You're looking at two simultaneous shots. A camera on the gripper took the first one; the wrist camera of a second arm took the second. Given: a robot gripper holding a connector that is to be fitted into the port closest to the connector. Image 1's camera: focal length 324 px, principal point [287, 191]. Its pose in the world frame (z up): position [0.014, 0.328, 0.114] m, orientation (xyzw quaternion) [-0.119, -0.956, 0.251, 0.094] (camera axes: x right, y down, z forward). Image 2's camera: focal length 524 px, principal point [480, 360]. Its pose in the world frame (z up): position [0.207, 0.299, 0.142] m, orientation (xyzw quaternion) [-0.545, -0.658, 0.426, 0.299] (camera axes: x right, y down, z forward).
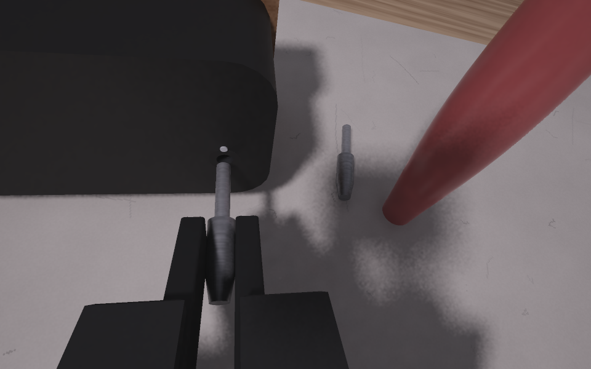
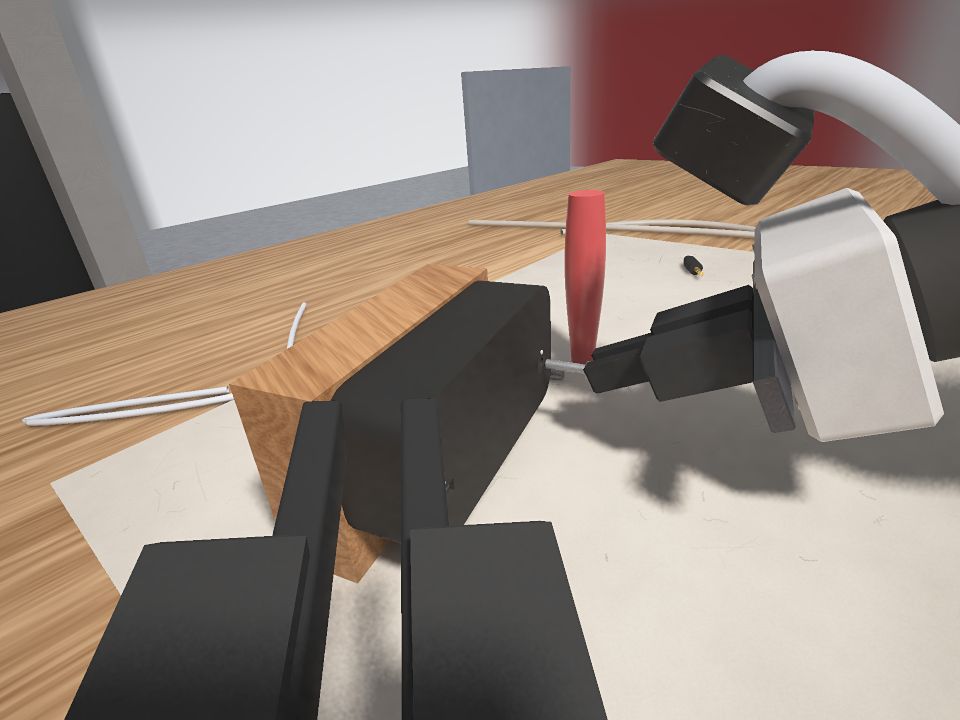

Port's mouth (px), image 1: [224, 159]
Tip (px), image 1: [223, 164]
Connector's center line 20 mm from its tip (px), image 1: [221, 229]
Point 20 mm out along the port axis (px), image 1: [223, 222]
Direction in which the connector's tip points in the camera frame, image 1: [-0.07, -0.87, 0.49]
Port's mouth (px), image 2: [541, 362]
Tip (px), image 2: [545, 363]
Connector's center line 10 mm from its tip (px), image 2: [568, 366]
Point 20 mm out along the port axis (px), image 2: [587, 369]
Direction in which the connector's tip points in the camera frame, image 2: [-0.90, -0.14, 0.41]
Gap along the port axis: 2 mm
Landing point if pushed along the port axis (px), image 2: [541, 362]
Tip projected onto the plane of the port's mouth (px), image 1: [223, 159]

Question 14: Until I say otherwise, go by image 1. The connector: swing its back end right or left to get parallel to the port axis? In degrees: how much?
1° right
